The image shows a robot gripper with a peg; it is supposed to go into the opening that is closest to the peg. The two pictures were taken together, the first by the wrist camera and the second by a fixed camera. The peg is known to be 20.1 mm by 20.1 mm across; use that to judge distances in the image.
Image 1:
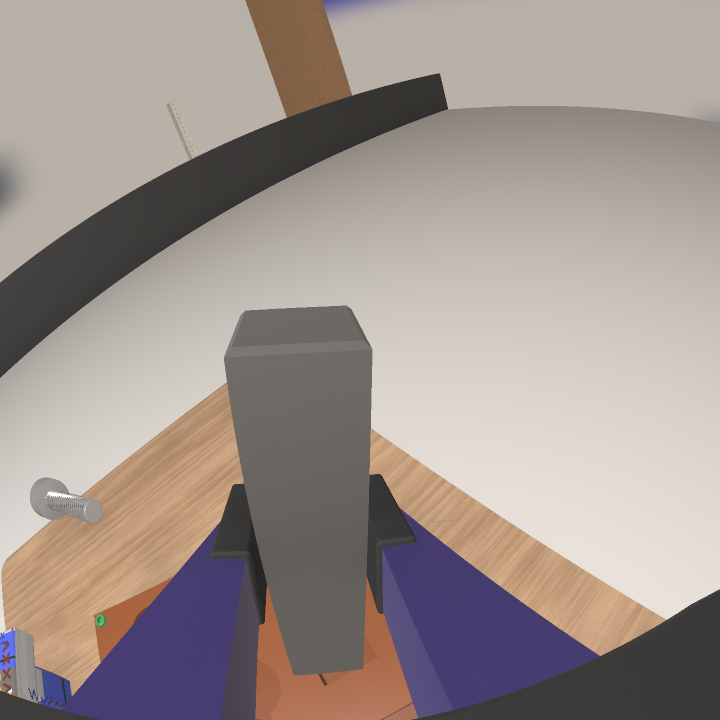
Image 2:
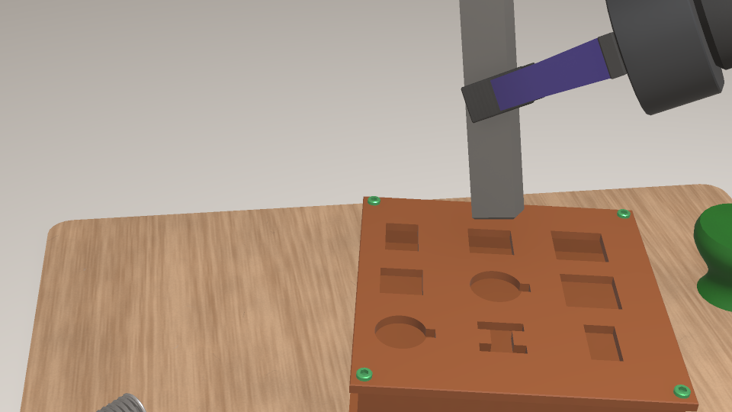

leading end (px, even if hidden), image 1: x=324, y=646
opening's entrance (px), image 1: x=337, y=647
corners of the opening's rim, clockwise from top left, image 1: x=299, y=637, x=349, y=609, x=378, y=657, x=324, y=686
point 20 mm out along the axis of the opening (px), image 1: x=315, y=637
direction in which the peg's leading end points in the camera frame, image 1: [-0.01, 0.92, 0.39]
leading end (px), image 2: x=498, y=215
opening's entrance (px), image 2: x=490, y=241
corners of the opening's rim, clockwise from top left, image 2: x=467, y=228, x=510, y=230, x=514, y=255, x=469, y=252
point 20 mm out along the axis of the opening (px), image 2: x=494, y=205
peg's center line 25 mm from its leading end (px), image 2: x=495, y=162
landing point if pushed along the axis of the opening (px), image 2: x=495, y=241
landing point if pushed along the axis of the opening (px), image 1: x=339, y=653
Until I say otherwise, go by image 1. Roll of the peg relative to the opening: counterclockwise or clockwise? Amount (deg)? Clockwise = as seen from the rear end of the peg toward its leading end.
17.6° clockwise
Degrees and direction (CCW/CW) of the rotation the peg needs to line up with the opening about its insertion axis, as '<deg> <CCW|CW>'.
17.6 CCW
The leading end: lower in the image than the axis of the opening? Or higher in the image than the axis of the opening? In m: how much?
0.0020 m lower
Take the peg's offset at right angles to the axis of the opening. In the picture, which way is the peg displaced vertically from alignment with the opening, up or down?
Down
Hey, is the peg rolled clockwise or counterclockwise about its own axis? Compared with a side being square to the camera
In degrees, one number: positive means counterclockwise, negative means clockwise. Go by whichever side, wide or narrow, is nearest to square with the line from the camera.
0.0
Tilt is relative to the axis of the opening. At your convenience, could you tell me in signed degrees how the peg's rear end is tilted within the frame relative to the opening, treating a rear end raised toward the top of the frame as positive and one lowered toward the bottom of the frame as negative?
+16.8°
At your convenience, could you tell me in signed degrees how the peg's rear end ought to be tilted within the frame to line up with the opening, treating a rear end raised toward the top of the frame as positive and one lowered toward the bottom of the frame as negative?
-16.8°
